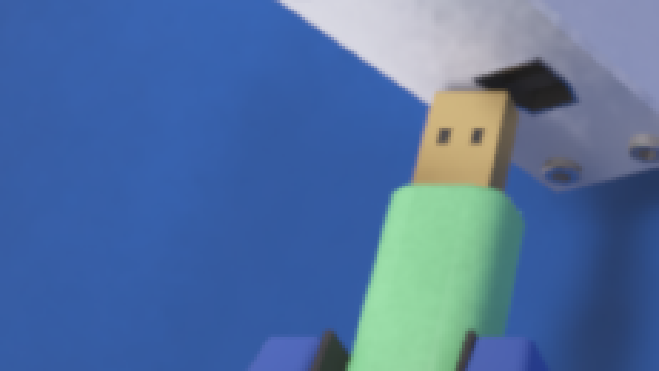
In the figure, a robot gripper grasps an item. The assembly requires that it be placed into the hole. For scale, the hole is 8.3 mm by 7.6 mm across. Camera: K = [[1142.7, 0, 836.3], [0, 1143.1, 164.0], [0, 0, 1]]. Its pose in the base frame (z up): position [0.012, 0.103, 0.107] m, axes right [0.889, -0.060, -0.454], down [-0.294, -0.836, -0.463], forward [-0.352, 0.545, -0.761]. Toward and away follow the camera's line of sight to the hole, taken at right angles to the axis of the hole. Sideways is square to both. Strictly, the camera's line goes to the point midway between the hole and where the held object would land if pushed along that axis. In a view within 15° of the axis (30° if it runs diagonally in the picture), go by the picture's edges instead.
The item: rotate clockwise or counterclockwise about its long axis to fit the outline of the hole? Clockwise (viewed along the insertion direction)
Counterclockwise
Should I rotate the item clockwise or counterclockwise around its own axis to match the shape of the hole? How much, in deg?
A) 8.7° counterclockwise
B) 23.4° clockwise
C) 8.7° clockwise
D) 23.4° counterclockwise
D
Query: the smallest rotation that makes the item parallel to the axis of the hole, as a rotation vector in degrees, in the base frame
[-1, 0, 1]
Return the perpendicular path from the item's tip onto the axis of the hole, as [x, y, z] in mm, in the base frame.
[5.6, -0.6, -1.1]
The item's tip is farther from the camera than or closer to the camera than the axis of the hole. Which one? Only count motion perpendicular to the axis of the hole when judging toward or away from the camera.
Farther
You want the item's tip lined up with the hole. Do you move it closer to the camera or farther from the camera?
Closer
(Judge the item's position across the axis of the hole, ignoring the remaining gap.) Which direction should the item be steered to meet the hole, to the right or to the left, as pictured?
It should be steered to the right.
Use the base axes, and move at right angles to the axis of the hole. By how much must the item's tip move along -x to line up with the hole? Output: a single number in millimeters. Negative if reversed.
-6
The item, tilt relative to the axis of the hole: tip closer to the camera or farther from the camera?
Closer
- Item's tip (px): [482, 108]
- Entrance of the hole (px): [531, 89]
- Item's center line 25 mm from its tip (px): [434, 323]
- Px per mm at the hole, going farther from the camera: 4.9
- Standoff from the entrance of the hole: 2 mm
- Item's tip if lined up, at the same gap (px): [528, 101]
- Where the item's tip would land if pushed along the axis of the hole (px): [485, 96]
